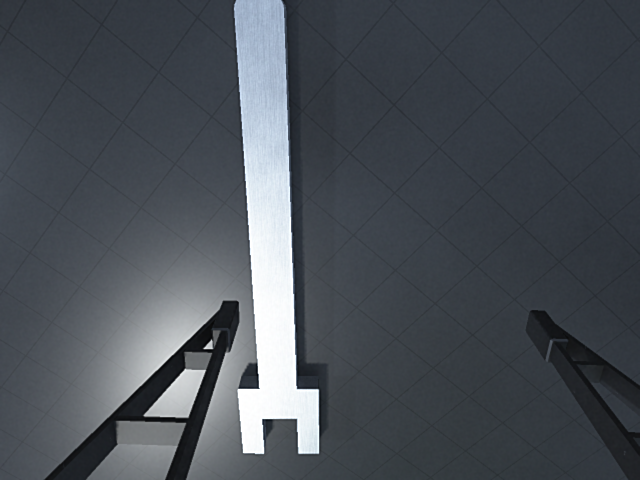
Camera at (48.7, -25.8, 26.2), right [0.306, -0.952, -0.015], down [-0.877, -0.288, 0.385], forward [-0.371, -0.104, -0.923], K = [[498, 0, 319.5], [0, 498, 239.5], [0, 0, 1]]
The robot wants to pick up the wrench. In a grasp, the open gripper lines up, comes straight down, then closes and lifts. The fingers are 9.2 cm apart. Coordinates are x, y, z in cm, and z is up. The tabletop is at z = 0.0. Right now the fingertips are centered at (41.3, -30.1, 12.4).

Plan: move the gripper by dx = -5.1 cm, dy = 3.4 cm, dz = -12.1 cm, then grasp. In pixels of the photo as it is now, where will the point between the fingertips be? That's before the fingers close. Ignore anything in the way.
(275, 263)

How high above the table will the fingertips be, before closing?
0.3 cm

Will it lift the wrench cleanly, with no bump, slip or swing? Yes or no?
Yes
